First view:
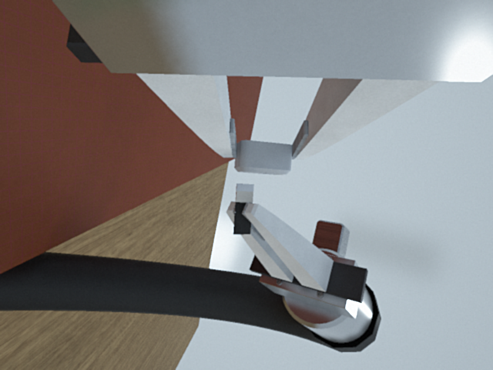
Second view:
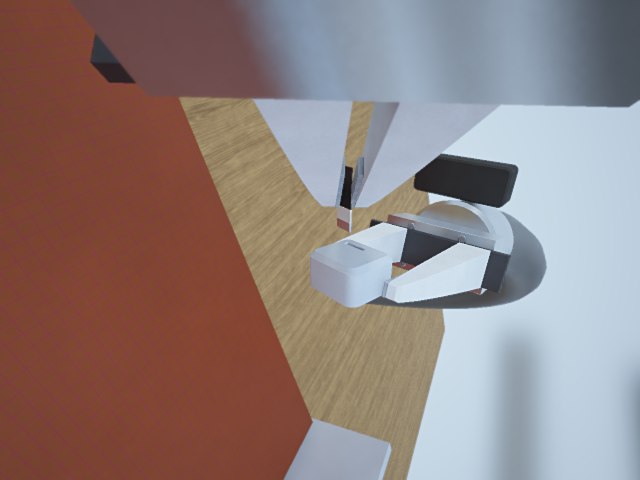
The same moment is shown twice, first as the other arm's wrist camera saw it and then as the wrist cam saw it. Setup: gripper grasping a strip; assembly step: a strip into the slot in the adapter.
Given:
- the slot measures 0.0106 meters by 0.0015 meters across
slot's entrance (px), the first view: [257, 172]
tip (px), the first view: [245, 183]
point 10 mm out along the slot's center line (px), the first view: [256, 191]
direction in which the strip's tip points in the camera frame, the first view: [0.07, -1.00, -0.01]
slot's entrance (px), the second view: [355, 246]
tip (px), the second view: [343, 229]
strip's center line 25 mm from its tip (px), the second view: [345, 172]
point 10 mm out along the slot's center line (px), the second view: [355, 224]
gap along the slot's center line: 7 mm
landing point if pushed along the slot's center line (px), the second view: [343, 242]
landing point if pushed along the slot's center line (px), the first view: [246, 171]
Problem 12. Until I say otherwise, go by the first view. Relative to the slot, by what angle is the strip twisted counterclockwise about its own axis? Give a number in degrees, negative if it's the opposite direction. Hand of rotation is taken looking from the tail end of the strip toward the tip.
-11
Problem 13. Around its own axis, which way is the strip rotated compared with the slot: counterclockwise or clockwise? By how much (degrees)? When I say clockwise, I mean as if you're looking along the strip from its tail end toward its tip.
clockwise, 11°
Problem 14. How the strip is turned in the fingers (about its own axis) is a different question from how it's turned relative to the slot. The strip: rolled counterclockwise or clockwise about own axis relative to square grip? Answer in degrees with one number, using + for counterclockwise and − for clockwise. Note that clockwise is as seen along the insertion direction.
31
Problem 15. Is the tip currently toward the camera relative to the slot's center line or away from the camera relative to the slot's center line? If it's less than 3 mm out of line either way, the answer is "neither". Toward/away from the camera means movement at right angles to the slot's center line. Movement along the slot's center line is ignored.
neither
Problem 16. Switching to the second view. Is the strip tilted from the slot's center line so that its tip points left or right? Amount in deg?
0°
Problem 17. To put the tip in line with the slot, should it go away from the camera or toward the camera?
toward
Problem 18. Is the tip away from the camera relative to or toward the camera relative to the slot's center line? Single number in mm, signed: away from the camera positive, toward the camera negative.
4
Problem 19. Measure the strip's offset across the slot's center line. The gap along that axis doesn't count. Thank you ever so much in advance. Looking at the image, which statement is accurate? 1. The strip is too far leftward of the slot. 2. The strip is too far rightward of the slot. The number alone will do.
1
